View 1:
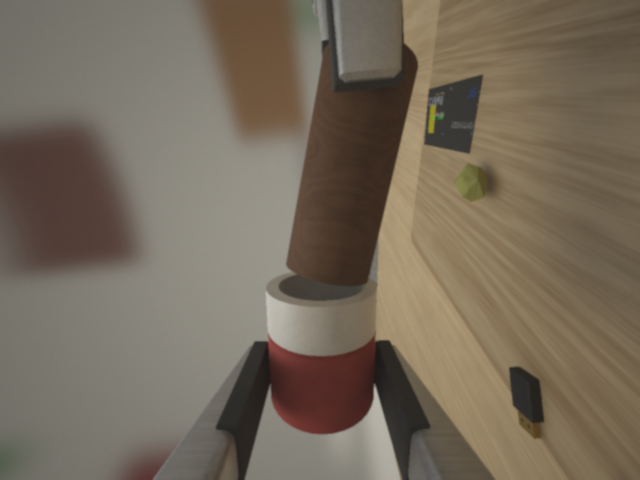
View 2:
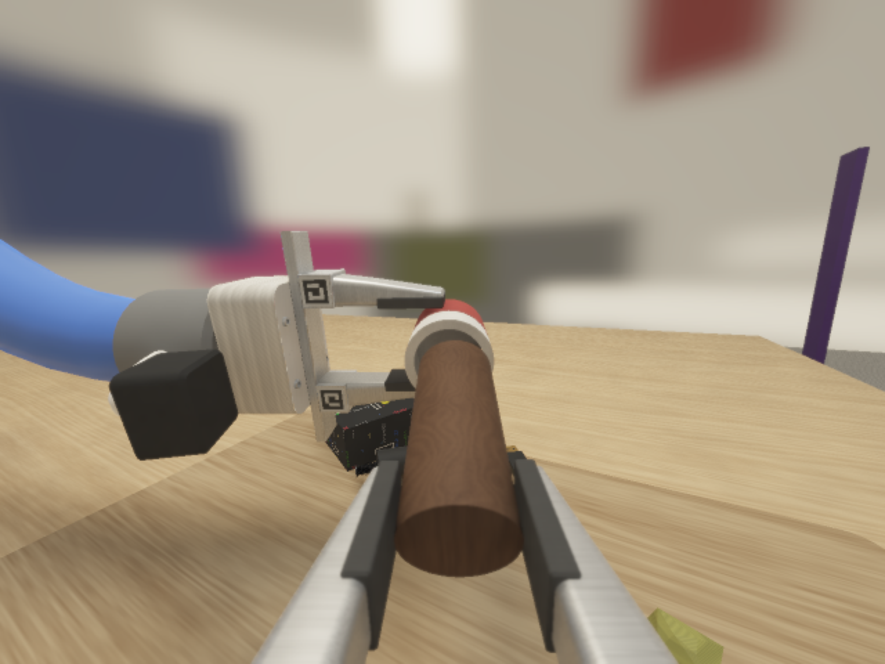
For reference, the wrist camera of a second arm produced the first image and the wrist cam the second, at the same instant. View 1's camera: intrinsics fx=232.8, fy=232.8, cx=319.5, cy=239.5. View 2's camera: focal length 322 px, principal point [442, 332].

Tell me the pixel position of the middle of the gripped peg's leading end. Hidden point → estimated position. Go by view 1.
[327, 270]
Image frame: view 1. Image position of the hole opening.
[321, 283]
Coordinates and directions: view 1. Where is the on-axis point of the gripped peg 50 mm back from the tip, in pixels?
[354, 134]
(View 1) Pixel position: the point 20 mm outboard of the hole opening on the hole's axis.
[320, 230]
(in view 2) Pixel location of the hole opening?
[449, 362]
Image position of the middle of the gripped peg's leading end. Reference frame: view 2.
[454, 371]
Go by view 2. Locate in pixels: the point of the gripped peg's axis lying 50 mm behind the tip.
[456, 468]
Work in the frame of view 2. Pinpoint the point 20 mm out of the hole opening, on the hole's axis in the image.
[448, 382]
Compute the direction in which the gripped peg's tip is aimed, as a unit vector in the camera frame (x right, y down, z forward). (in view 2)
[0.02, -0.48, 0.88]
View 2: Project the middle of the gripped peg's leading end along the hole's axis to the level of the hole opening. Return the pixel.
[454, 367]
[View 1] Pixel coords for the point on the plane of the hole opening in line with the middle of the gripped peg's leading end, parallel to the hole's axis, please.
[327, 281]
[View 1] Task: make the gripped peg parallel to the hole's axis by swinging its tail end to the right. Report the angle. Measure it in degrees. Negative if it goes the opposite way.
-12
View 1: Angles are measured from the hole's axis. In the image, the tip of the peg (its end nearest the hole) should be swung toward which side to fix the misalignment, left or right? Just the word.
right
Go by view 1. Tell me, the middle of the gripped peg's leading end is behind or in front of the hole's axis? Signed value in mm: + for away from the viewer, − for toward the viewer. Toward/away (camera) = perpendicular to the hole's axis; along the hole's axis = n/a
+2.5
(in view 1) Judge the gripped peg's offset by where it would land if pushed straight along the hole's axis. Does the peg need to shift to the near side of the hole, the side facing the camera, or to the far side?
near
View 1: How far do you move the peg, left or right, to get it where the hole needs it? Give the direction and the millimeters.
2.2 mm left
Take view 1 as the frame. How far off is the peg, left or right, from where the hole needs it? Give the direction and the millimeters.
2.2 mm right
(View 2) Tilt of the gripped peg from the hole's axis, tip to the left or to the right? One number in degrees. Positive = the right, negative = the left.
0
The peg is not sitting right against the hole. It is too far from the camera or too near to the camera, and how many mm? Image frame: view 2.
Too far from the camera, by 2.2 mm.
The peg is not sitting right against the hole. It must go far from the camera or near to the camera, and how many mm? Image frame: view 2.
Near to the camera, by 2.2 mm.
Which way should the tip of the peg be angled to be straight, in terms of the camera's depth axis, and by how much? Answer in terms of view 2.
Away from the camera, 12°
